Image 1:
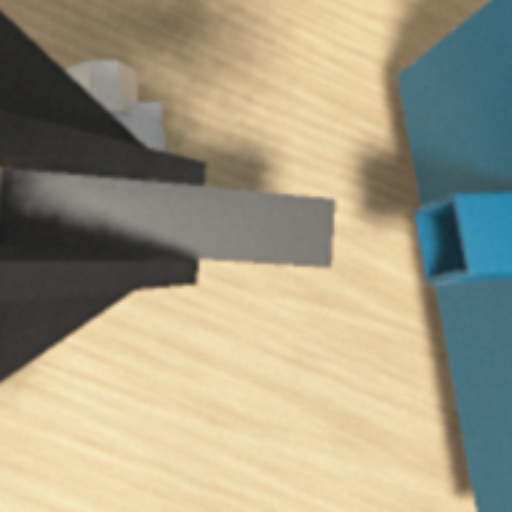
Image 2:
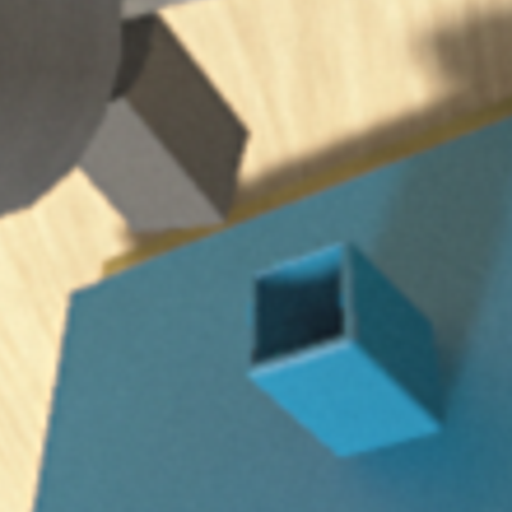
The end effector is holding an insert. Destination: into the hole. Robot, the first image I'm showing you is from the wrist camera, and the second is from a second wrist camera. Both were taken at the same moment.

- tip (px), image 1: [320, 232]
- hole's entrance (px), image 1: [439, 240]
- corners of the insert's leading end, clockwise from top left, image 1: [311, 202], [335, 201], [331, 265], [307, 260]
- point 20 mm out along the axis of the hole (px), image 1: [344, 245]
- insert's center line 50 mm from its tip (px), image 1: [48, 211]
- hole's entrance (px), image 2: [297, 303]
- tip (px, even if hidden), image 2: [194, 184]
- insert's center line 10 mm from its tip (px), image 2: [149, 129]
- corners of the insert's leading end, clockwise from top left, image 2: [167, 149], [248, 138], [225, 222], [140, 230]
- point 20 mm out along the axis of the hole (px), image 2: [201, 212]
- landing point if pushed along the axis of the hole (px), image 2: [315, 300]
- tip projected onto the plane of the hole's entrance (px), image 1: [438, 227]

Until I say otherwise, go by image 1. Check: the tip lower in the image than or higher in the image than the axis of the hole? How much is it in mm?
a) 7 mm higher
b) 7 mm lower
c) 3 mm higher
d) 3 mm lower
c

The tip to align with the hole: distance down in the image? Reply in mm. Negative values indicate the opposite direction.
3

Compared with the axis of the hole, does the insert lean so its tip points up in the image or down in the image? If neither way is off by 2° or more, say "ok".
down

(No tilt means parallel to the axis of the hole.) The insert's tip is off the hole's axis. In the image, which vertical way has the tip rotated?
Down

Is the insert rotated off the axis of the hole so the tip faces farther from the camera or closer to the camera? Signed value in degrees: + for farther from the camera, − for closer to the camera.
-1

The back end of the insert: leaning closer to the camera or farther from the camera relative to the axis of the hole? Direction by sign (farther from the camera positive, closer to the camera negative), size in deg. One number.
1

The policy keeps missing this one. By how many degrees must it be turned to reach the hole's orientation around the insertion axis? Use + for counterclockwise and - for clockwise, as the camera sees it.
13°

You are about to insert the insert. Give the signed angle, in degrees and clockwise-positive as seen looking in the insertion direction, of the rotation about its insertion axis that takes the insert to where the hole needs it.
-13°
